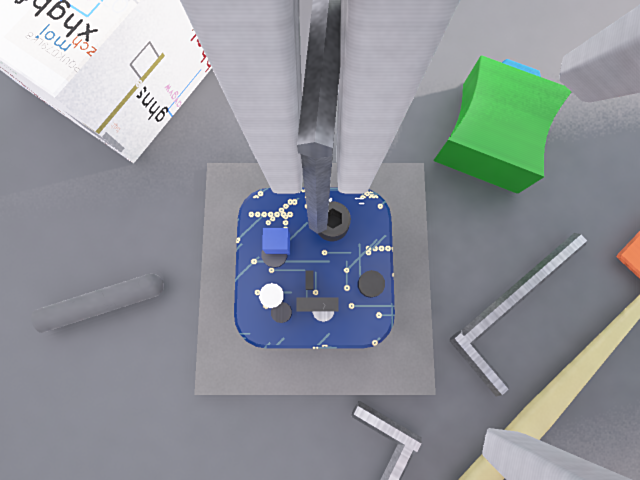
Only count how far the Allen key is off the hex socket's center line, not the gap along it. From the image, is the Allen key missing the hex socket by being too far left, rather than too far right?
Yes
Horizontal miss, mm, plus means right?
-4 mm
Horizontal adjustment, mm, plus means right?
4 mm
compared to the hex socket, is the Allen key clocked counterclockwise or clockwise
clockwise
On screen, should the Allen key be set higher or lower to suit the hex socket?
higher
